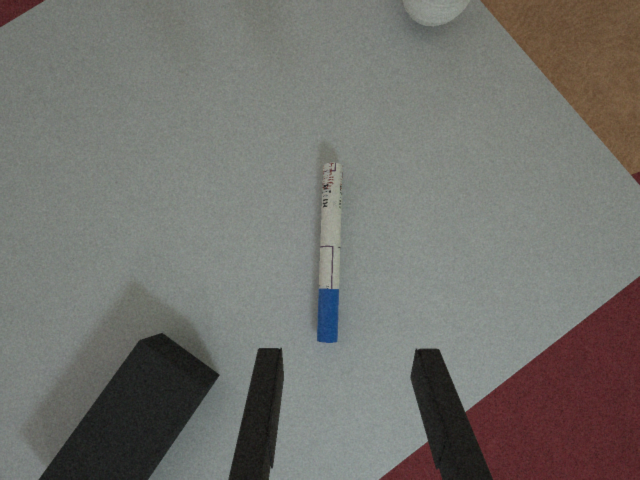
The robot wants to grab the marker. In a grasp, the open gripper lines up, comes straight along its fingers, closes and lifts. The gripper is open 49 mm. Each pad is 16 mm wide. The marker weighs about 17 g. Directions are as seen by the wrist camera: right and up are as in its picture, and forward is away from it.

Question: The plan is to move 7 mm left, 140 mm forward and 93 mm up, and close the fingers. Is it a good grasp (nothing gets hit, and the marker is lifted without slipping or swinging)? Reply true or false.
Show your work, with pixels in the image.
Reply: Open fingertips: (293, 181) and (354, 181)
Their height above the table: 13 mm
Way in: clear.
The fingers overlap it by 9 mm from their tips.
Width at the pads: 15 mm
Once gripped, the pads press on it about 5° from head-on.
Weight: about 17 g
Center of mass: (330, 251)
The pads can hold that.
Answer: true
